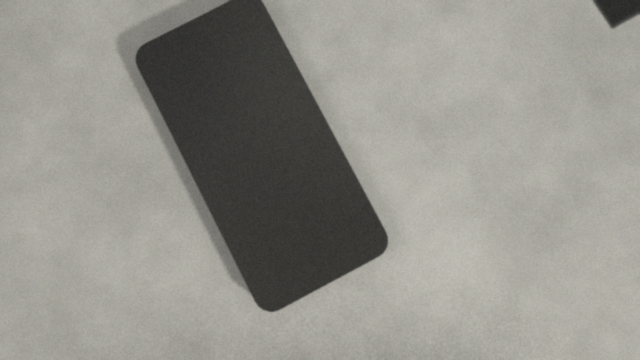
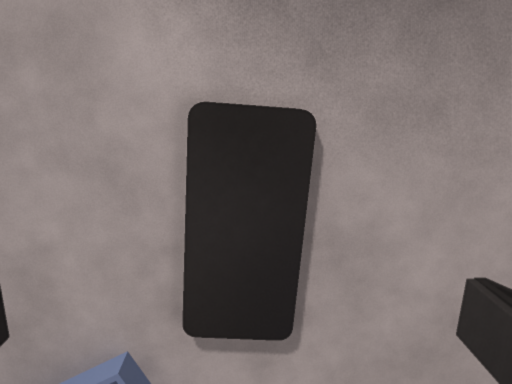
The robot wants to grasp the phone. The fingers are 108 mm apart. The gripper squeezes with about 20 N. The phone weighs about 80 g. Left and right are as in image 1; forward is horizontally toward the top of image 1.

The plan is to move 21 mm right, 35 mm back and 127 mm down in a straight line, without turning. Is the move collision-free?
Yes
